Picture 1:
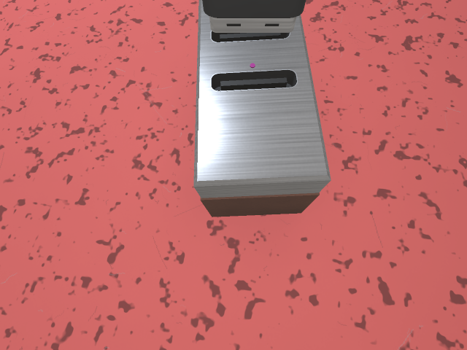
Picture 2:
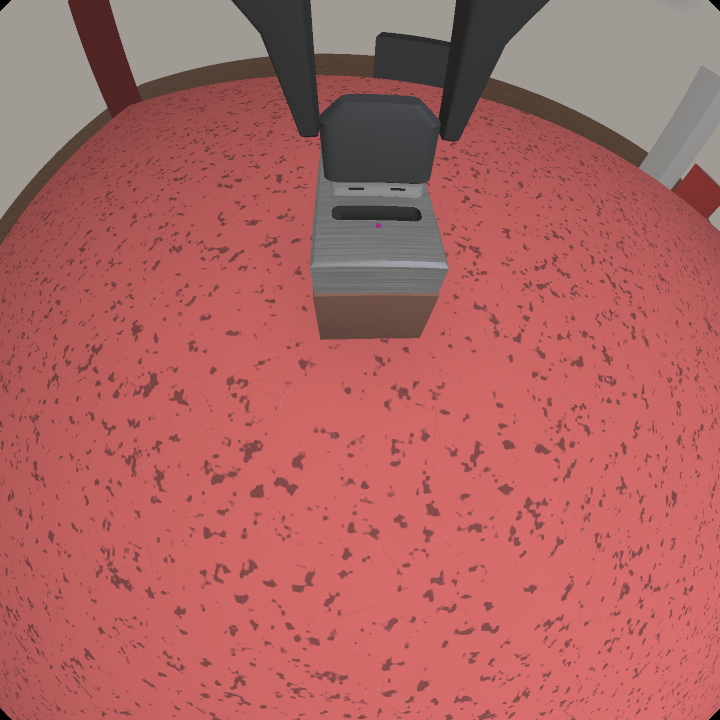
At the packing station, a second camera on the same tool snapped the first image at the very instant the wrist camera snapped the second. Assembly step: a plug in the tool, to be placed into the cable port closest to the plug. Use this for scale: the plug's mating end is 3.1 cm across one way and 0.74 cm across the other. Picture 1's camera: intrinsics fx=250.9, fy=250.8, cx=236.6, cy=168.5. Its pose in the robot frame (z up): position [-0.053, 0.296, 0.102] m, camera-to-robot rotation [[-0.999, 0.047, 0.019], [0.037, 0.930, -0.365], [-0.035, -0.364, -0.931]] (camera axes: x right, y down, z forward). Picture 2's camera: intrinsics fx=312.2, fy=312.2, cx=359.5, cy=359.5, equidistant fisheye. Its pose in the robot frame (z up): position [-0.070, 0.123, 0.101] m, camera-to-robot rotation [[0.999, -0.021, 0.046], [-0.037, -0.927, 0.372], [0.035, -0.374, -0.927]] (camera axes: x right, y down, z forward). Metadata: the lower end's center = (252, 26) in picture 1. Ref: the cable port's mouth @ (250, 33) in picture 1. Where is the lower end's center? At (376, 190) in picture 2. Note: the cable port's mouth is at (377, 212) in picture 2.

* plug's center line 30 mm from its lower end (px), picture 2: (380, 112)
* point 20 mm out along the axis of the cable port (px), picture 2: (381, 165)
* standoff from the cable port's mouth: 7 mm
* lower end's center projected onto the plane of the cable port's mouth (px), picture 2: (375, 204)
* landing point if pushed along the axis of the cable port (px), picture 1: (251, 41)
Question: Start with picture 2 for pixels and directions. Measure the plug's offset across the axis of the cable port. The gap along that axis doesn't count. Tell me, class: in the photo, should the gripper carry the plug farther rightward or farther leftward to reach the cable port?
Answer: It should carry it farther rightward.
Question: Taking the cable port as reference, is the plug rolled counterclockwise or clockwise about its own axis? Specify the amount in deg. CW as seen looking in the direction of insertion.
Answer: clockwise, 2°
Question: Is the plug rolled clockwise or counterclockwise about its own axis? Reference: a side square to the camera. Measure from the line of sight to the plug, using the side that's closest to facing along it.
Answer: counterclockwise
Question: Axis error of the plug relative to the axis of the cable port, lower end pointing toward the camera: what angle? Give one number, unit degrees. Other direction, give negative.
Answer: 0
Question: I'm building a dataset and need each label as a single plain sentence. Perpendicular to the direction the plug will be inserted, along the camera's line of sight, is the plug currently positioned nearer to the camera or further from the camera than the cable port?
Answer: It is positioned further from the camera.
